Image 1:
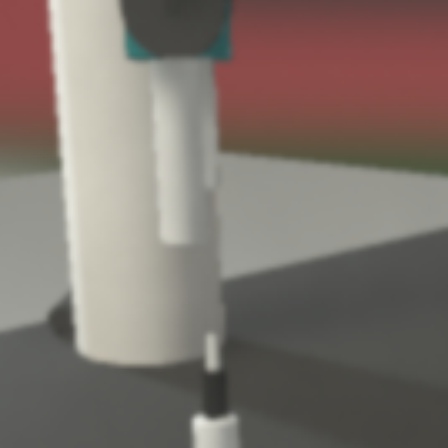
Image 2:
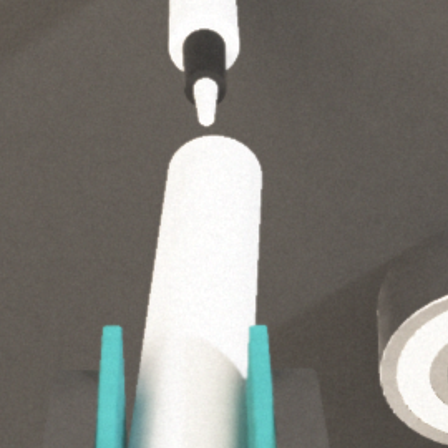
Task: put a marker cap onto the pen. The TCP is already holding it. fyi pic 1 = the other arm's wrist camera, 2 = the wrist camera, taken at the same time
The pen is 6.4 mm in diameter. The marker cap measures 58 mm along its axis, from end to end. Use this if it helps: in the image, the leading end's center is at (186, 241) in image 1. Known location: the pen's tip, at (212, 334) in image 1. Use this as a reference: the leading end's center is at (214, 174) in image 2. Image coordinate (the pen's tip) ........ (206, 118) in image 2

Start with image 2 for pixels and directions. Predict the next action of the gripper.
Swing the marker cap's rear end 4° right, pivoting on its leading end. Move the marker cap 0.08 cm left and 0.49 cm farther from the camera. Then push it straight on.
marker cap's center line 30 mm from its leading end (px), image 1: (179, 103)
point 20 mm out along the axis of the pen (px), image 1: (208, 245)
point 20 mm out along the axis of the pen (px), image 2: (209, 205)
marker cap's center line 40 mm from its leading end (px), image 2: (192, 412)
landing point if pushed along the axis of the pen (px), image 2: (211, 85)
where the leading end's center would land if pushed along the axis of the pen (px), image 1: (190, 334)
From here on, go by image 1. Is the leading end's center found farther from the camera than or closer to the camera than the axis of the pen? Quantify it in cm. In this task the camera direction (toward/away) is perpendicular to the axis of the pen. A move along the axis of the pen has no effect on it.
farther, 0.10 cm
